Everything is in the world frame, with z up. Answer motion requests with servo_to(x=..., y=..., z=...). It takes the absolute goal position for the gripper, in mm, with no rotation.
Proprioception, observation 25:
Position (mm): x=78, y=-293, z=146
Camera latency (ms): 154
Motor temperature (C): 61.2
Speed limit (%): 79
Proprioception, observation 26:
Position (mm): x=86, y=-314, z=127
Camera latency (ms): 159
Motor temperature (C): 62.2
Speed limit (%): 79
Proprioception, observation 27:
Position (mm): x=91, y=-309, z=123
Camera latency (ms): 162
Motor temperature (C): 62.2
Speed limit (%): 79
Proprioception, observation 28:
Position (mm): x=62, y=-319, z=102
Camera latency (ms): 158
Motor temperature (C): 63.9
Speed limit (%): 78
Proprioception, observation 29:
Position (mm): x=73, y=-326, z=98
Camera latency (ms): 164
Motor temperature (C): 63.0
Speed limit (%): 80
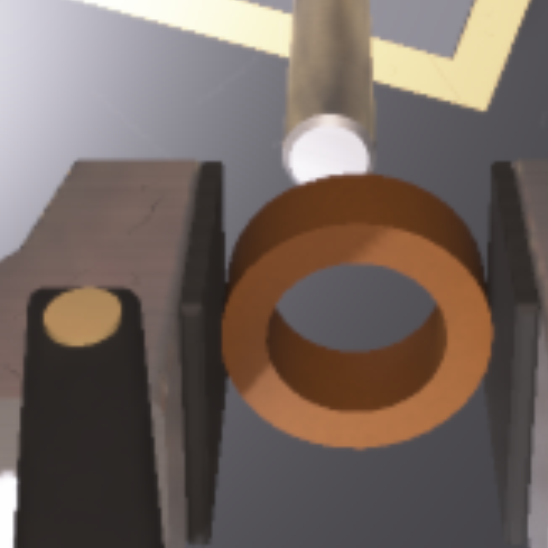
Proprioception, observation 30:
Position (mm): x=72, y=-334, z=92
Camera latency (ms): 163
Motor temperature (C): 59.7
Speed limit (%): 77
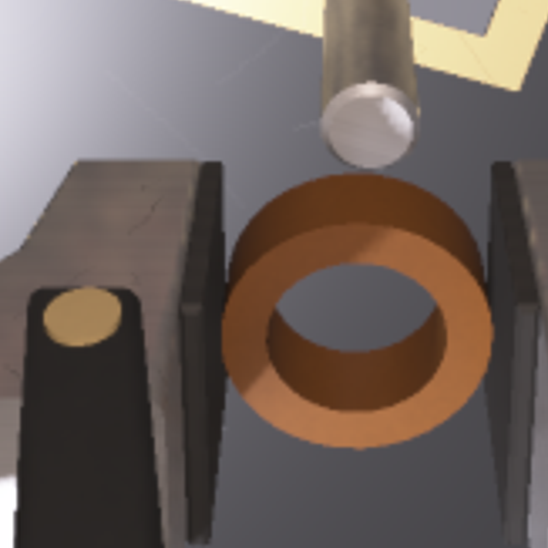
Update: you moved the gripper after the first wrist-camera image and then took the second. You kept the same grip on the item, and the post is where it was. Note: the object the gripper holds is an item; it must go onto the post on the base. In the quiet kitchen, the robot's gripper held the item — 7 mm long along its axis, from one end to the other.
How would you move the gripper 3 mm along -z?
servo_to(x=72, y=-334, z=89)
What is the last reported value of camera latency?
163 ms
